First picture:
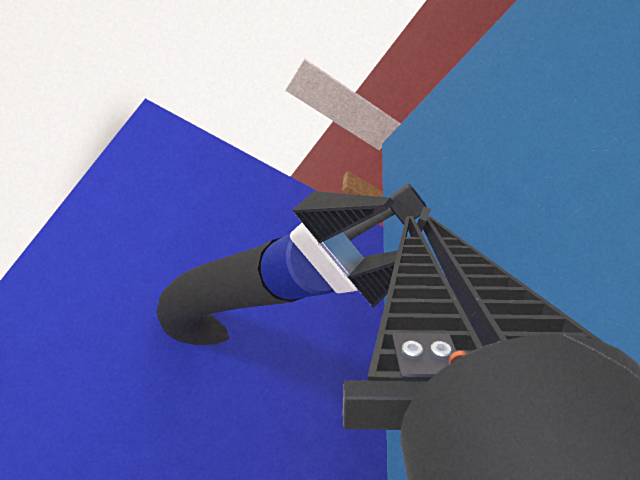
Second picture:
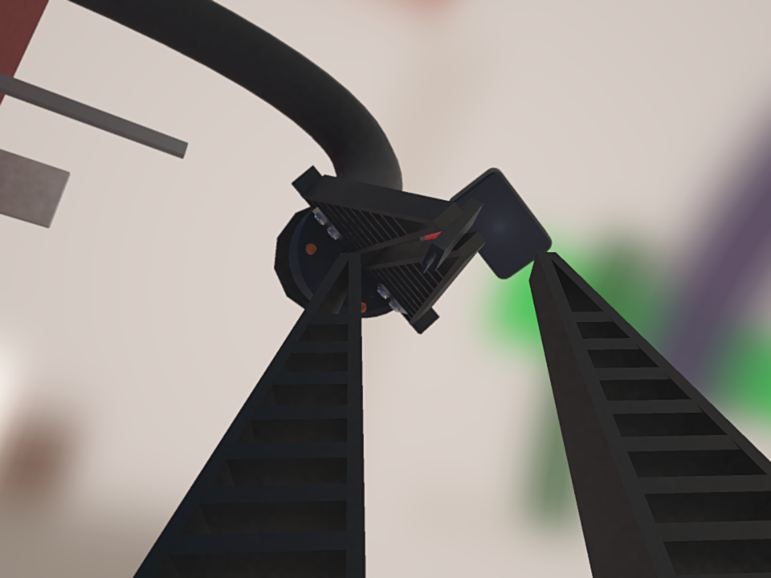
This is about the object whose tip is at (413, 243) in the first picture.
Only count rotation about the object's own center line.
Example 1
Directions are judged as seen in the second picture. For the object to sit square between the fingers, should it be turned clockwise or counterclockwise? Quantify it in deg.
clockwise, 25°
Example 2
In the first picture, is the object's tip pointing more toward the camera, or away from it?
away
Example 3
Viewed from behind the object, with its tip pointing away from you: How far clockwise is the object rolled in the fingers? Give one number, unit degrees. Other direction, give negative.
25
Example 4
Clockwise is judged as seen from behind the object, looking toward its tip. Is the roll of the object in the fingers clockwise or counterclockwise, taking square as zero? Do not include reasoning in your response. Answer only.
clockwise
